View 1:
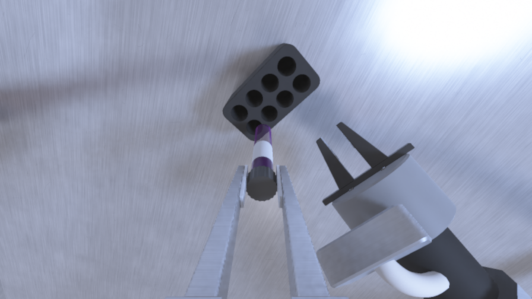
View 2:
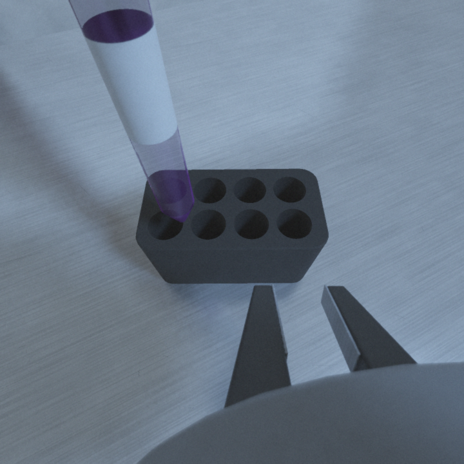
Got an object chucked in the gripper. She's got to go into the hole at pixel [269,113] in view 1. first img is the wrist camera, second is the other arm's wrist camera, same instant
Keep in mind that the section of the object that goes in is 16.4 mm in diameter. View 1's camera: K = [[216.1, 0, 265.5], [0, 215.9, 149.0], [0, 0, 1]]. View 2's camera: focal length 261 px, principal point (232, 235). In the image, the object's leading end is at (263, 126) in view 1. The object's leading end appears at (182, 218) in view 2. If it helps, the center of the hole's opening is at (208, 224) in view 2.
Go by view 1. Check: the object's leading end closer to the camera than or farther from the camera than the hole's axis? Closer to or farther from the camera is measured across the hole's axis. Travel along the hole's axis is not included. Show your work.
View 1: tip at (263, 126), hole at (269, 113)
View 2: tip at (182, 218), hole at (208, 224)
Let g be the gap along the axis, d the offset away from view 1's camera, and s the offset to the right in view 1
s ≈ -6.5 mm
In view 1 it looks 13.6 mm out along the axis: 0.3 g + 0.95 d + 0.04 s = 13.6
In view 2 it looks 4.8 mm out along the axis: 0.53 g - 0.5 d - 0.69 s = 4.8
Solving: g = 11.1 mm, d = 11.1 mm
Final answer: Farther
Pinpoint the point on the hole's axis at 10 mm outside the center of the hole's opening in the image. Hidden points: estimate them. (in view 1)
(269, 116)
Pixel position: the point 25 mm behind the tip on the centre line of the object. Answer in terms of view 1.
(263, 135)
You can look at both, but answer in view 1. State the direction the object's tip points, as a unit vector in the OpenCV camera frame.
[0.00, -0.45, 0.89]
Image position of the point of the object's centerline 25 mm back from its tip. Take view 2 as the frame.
(171, 187)
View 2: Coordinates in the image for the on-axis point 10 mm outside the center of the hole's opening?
(206, 214)
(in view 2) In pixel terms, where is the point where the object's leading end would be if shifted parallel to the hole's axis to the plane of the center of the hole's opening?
(185, 229)
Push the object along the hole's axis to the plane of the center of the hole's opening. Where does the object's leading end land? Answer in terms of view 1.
(263, 122)
